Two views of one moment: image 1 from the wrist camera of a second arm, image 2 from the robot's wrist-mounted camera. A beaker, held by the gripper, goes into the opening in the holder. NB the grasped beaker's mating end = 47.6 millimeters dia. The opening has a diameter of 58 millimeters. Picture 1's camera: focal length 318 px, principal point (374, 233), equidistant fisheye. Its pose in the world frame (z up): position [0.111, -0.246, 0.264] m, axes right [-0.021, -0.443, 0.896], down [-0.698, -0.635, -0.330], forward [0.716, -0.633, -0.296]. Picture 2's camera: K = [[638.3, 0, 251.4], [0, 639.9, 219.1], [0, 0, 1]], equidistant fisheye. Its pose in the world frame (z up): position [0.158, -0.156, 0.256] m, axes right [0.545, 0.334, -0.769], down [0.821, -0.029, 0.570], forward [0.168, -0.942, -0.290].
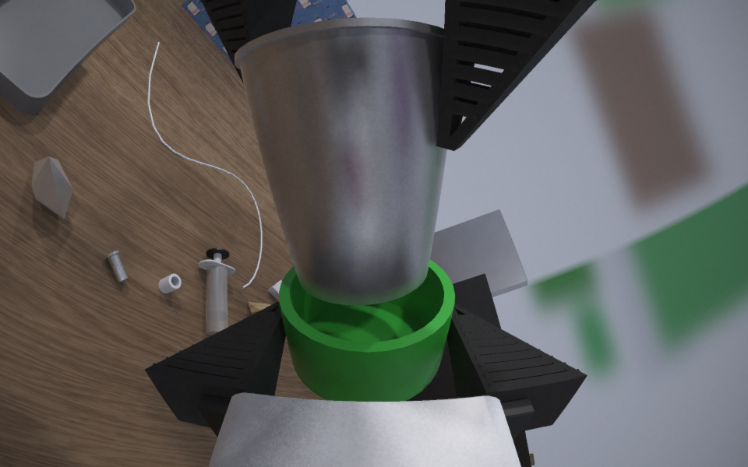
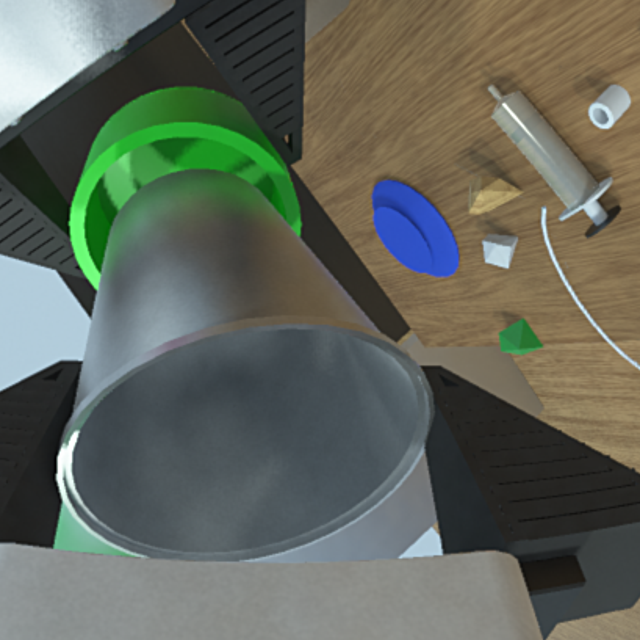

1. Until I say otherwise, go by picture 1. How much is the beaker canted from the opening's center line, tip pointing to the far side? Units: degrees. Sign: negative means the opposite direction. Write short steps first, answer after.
Tip at (362, 269)
50 mm back along its center line: (353, 130)
If it were straight, that would be at (364, 131)
The difference has a component of 2.6 px to the far side
At about 0.49 px/mm, that's 2.6 / 0.49 = 5.3 mm
Its tail end leans asin(5.3 / 50) = 6° that way, so its tip points to the near side
Final answer: -6
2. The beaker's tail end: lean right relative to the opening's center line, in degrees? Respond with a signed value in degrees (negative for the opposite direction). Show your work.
Tip at (362, 269)
50 mm back along its center line: (353, 130)
If it were straight, that would be at (364, 131)
The difference has a component of 11.5 px left
At about 3.17 px/mm, that's 11.5 / 3.17 = 3.6 mm
Its tail end leans asin(3.6 / 50) = 4° that way, so its tip points right
Final answer: -4
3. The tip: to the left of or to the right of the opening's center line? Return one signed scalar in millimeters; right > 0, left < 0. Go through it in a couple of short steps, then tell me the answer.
Tip at (362, 269), opening at (367, 285)
Gap along the axis ≈ 6.1 mm
Pushed straight in, it lands at (362, 282)
Its miss has a component of 4.2 px left
Scale that way ≈ 2.65 px/mm
Offset = 4.2 / 2.65 = 1.6 mm
Final answer: -1.6
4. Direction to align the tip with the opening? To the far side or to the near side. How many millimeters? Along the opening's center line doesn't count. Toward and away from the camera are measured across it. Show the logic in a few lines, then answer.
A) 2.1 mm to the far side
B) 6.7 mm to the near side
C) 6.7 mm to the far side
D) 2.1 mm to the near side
Picture 1: tip at (362, 269), opening at (367, 285)
Picture 2: tip at (194, 246), opening at (185, 232)
Let g be the gap along the axis, d the offset away from picture 1's camera, and s the offset to the right in picture 1
s ≈ -1.6 mm
In picture 1 it looks 6.1 mm out along the axis: 0.8 g + 0.6 d = 6.1
In picture 2 it looks 2.5 mm across the axis (right is positive): 0.57 d - 0.82 s = 2.5
Solving: g = 6.1 mm, d = 2.1 mm
Final answer: D
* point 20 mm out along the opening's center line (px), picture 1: (367, 238)
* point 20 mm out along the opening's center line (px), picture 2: (185, 271)
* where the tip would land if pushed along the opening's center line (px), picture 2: (194, 235)
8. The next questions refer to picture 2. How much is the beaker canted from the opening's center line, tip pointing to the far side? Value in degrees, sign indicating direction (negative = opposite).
-3
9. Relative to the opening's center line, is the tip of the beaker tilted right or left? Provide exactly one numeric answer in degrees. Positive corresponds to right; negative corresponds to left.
-7
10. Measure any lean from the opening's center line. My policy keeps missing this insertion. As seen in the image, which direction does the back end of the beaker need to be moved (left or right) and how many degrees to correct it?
Left, 7 degrees
